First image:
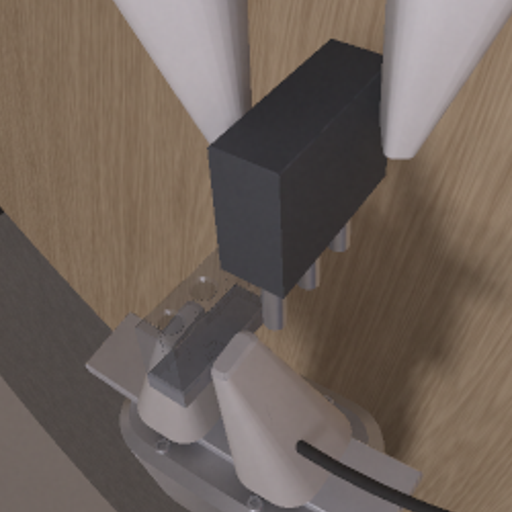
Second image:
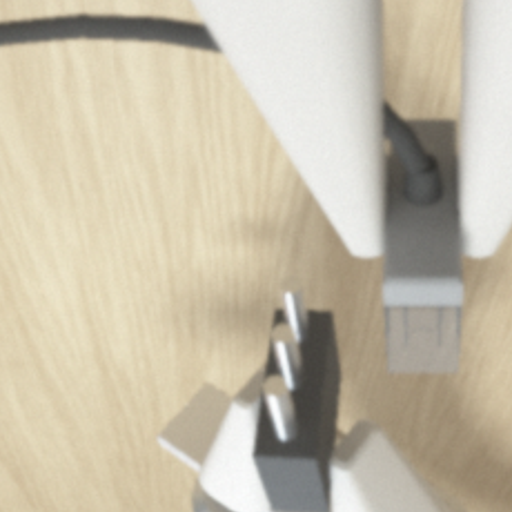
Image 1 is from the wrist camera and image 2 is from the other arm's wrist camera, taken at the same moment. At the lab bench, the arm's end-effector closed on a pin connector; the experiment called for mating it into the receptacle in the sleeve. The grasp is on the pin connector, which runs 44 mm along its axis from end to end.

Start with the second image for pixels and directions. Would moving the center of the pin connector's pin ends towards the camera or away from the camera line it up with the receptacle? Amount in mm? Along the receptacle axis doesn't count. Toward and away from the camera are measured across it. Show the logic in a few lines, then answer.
The second image: tip at (283, 333), receptacle at (422, 288)
The first image: tip at (308, 280), receptacle at (203, 288)
Let g be the gap along the axis, d the offset away from the second image's camera, and s the offset to the right in the second image
s ≈ -26.3 mm
In the second image it looks 8.8 mm out along the axis: 0.62 g - 0.78 d - 0.11 s = 8.8
In the first image it looks -1.5 mm out along the axis: 0.66 g + 0.45 d + 0.6 s = -1.5
Solving: g = 17.4 mm, d = 6.2 mm
Answer: Towards, 6.2 mm

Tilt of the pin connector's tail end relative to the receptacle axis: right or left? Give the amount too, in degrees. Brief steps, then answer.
Tip at (283, 333)
30 mm back along its center line: (301, 411)
If it were straight, that would be at (301, 411)
The difference has a component of 0.0 px left
At about 4.51 px/mm, that's 0.0 / 4.51 = 0.0 mm
Its tail end leans asin(0.0 / 30) = 0° that way
Answer: 0°

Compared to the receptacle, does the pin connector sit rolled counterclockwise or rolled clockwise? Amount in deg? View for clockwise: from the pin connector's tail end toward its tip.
Counterclockwise, 2°

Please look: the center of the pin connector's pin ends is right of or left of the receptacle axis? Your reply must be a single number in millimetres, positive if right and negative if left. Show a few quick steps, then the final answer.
Tip at (283, 333), receptacle at (422, 288)
Gap along the axis ≈ 17.3 mm
Pushed straight in, it lands at (271, 277)
Its miss has a component of 149.9 px left
Scale that way ≈ 5.71 px/mm
Offset = 149.9 / 5.71 = 26.3 mm
Answer: -26.3

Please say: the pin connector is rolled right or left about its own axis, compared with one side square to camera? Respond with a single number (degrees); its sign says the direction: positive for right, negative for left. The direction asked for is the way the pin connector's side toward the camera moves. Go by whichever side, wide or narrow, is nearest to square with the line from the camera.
-17

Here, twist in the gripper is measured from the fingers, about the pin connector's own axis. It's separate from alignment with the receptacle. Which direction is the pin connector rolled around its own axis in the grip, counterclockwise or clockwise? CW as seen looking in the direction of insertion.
Clockwise

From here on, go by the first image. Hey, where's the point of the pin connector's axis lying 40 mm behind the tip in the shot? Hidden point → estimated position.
(308, 119)

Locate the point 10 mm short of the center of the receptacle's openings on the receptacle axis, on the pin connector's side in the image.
(199, 258)

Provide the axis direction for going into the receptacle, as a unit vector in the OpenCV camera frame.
[0.00, 0.80, 0.60]

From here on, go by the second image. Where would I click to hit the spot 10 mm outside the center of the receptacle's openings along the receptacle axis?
(422, 322)

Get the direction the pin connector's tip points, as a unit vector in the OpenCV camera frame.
[0.00, -0.69, -0.72]

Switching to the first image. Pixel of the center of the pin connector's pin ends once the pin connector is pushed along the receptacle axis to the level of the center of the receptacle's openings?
(308, 333)
